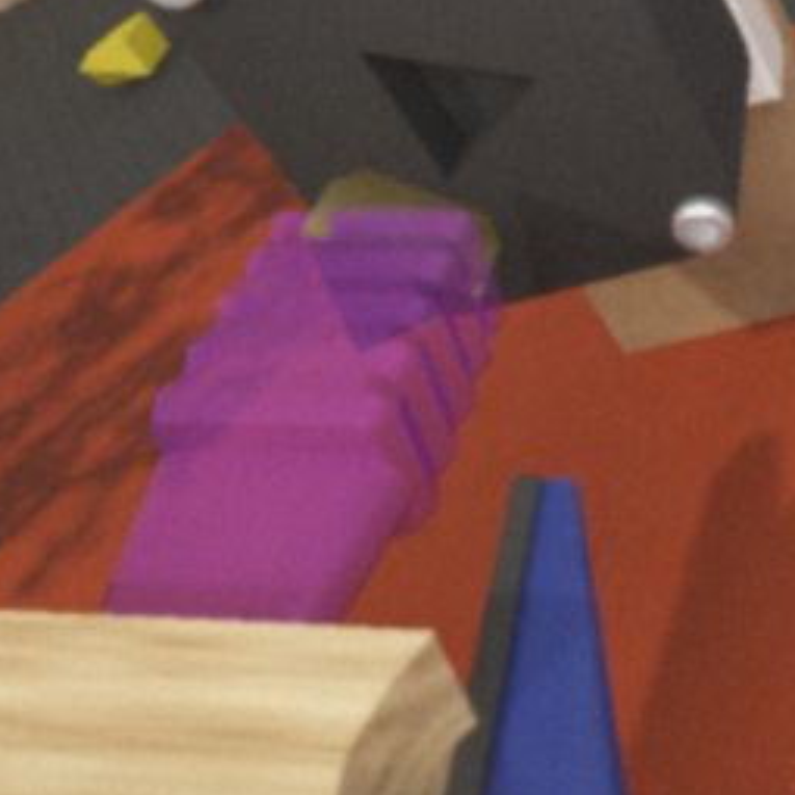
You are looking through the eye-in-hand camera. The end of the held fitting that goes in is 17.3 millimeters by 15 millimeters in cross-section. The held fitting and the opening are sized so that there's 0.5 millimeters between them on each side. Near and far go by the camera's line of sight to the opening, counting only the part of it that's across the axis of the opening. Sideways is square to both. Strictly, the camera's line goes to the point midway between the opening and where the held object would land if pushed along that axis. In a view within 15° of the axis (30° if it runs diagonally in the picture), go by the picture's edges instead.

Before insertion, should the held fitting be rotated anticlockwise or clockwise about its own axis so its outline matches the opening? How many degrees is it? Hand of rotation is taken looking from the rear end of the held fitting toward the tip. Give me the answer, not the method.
Anticlockwise, 15°
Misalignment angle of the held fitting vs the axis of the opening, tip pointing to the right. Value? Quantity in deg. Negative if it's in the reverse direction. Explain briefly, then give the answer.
Tip at (419,215)
50 mm back along its center line: (151,752)
If it were straight, that would be at (189,747)
The difference has a component of 33.6 px to the left
At about 15.6 px/mm, that's 33.6 / 15.6 = 2.2 mm
Its rear end leans asin(2.2 / 50) = 3° that way, so its tip points to the right
Answer: 3
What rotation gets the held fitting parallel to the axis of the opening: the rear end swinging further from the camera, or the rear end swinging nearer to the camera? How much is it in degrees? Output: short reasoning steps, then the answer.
If it were straight, the held fitting would be seen about 47° from end-on
It's seen about 50° from end-on
Its rear end leans 50 - 47 = 3° further from the camera, so its tip points nearer to the camera
Answer: Nearer, 3°
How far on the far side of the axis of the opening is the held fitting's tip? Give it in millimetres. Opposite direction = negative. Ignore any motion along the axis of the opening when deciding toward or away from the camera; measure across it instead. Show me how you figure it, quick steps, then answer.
Tip at (419,215), opening at (448,105)
Gap along the axis ≈ 10.9 mm
Pushed straight in, it lands at (449,146)
Its miss has a component of 38.1 px further from the camera
Scale that way ≈ 6.87 px/mm
Offset = 38.1 / 6.87 = 5.5 mm
Answer: 5.5
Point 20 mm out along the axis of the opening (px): (388,237)
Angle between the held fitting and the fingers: 6°
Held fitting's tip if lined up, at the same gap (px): (418,172)
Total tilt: 4°
